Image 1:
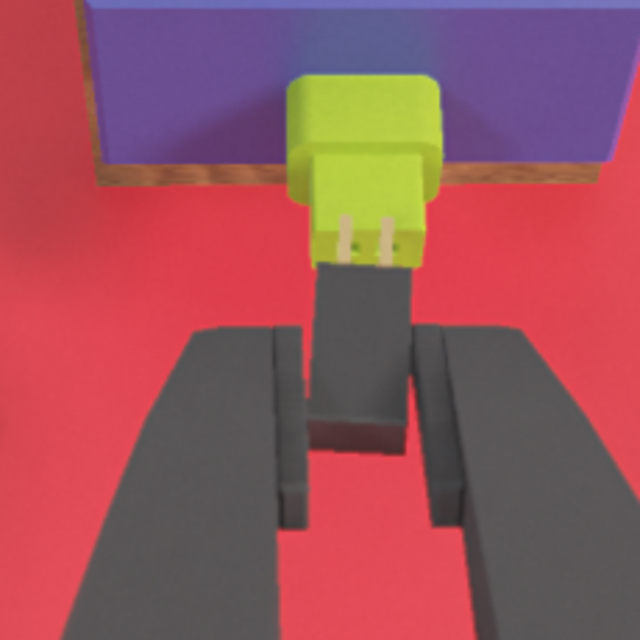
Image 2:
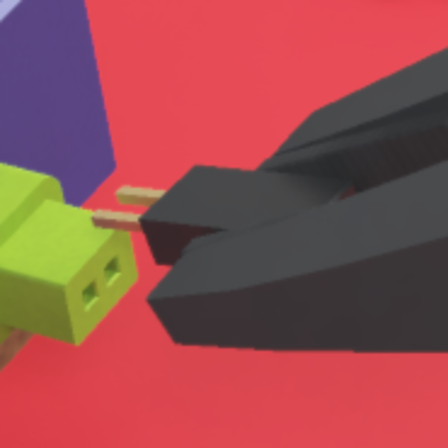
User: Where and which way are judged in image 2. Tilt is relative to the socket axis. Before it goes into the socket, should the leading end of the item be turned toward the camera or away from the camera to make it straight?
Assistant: toward
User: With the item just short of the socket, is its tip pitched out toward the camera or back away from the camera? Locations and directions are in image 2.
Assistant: Back away from the camera
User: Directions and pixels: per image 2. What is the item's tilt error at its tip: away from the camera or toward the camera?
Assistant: The tip is off by 12° away from the camera.
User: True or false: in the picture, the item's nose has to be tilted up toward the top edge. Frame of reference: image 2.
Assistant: True
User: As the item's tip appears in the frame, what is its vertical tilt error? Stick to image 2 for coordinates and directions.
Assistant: Tip tilted down
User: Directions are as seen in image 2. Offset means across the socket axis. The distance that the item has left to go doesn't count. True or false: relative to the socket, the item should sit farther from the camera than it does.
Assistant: True
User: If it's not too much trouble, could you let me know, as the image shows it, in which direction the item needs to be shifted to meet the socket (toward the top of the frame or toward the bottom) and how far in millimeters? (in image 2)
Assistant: Toward the bottom of the frame, 6.3 mm
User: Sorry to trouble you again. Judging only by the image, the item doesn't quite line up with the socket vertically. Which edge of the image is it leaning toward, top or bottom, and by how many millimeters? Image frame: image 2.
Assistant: Top, 6.3 mm
